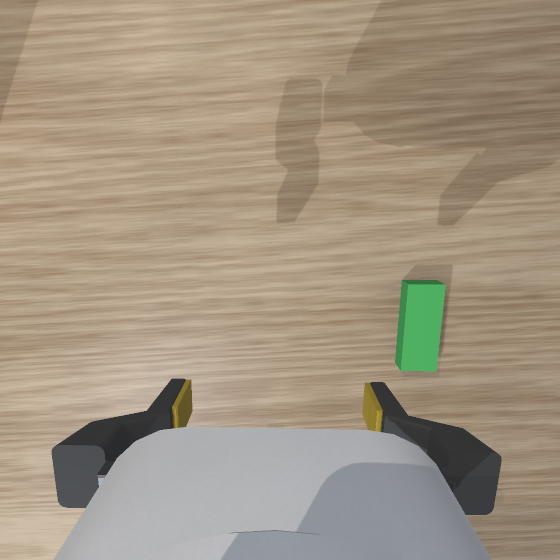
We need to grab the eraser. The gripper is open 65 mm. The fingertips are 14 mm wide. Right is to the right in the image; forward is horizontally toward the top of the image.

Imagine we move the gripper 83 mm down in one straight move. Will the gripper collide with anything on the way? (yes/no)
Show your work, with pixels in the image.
Path of the gripper's tip: (277, 396) to (279, 323)
Height above the table: 77 mm to -6 mm
After 78 mm, a finger hits the table at (220, 315).
Answer: yes
